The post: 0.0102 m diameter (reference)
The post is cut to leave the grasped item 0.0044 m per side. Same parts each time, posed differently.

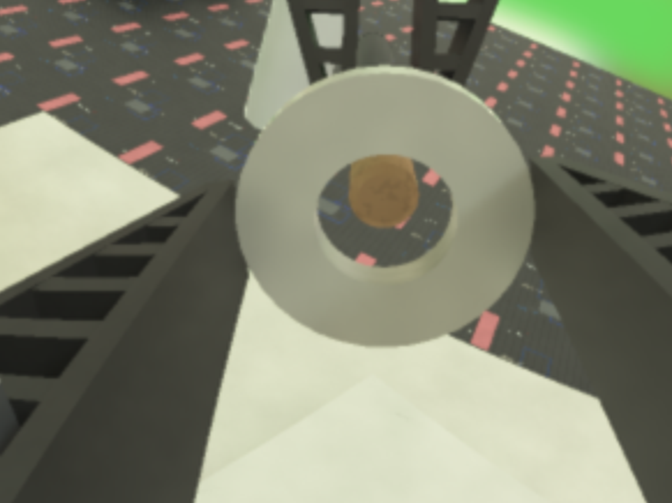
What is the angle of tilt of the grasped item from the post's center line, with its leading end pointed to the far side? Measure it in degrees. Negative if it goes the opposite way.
0.0

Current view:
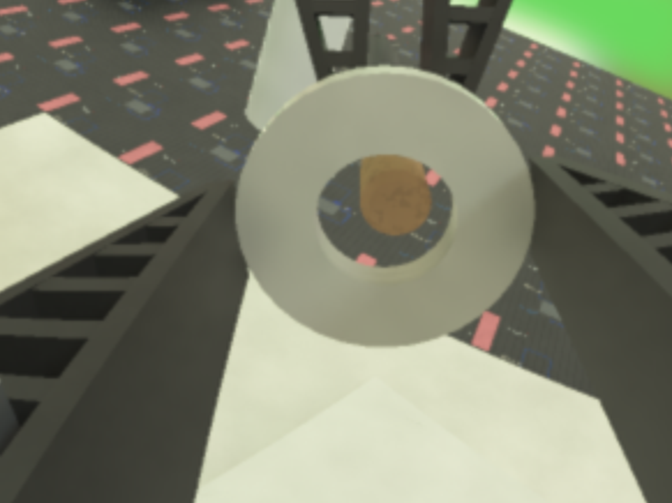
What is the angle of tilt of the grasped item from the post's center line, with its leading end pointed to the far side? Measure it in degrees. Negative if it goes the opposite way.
0.0

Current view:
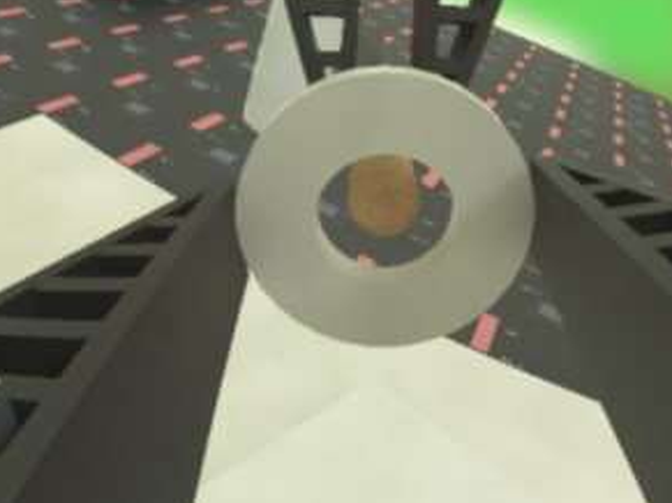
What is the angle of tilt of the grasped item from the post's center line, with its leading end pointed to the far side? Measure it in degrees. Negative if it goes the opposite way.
-0.1
